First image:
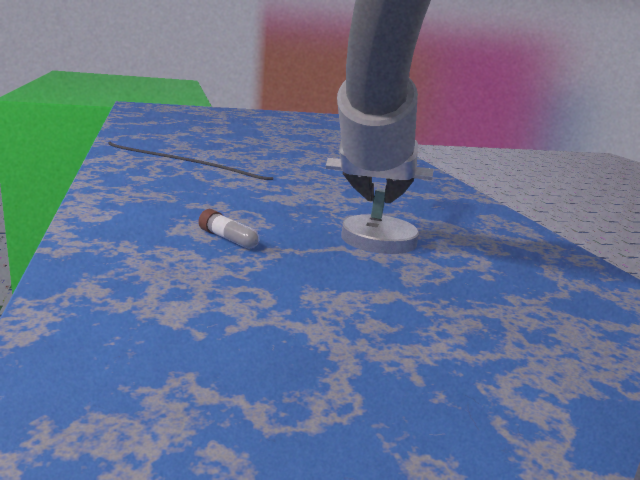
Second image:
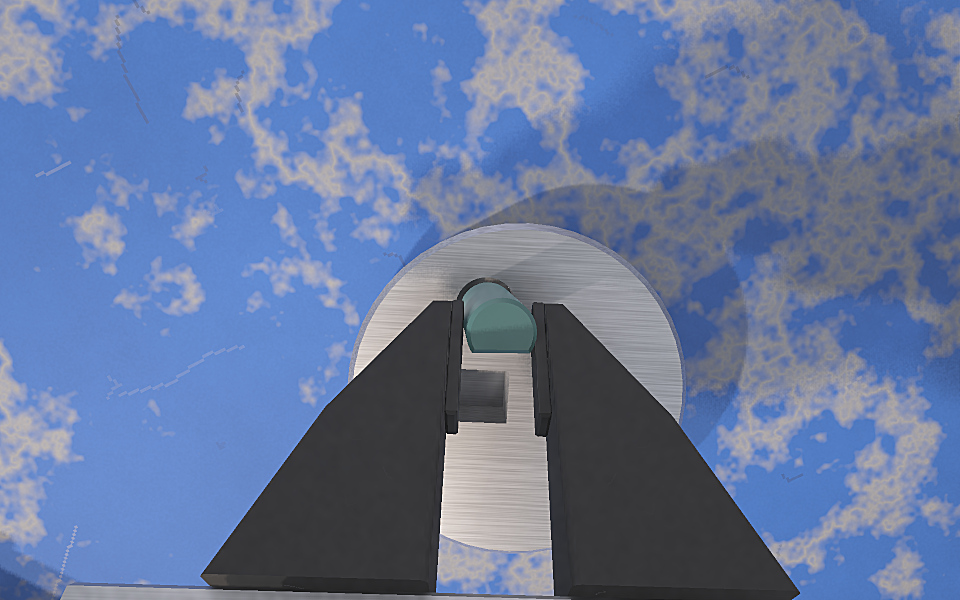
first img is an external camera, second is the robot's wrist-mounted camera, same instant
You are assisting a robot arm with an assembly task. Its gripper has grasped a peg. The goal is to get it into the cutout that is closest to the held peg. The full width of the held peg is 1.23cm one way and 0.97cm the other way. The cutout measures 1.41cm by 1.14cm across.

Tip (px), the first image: (376, 217)
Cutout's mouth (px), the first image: (375, 219)
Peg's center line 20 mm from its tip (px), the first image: (379, 199)
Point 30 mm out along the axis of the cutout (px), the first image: (379, 192)
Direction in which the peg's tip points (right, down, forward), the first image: [-0.13, 0.93, 0.35]
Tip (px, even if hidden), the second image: (487, 309)
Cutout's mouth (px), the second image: (486, 308)
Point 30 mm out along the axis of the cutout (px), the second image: (493, 331)
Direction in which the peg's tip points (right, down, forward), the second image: [-0.07, -0.12, 0.99]
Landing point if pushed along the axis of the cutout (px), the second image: (486, 308)
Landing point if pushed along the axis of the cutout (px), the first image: (375, 219)
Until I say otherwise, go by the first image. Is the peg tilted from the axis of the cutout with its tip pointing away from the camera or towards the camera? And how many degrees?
0 deg
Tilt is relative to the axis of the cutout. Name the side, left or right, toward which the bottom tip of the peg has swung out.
left
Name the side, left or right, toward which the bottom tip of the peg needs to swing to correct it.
right
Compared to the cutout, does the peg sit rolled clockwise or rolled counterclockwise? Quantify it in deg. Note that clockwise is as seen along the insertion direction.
Counterclockwise, 2 deg
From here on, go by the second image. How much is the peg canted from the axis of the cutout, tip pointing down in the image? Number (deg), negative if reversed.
0
